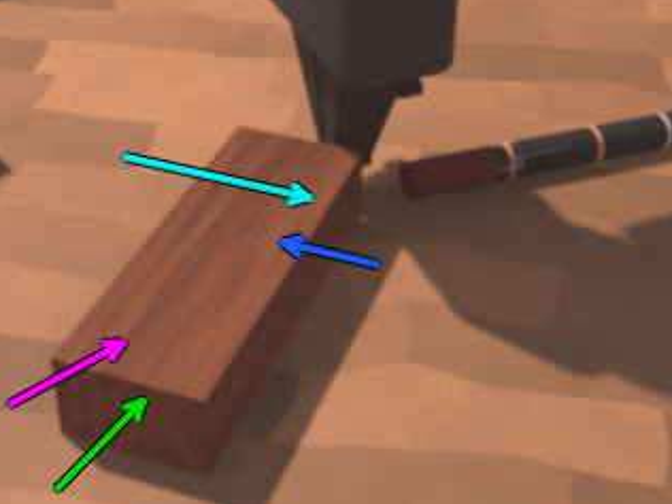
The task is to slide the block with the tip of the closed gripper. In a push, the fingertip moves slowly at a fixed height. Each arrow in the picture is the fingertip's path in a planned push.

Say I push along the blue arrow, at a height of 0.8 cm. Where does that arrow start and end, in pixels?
From [377, 264] to [283, 242]

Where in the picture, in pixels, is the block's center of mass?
[225, 279]

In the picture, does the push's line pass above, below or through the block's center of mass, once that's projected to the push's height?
Above it

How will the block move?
It slides, and turns counterclockwise by about 25° (seen from above).
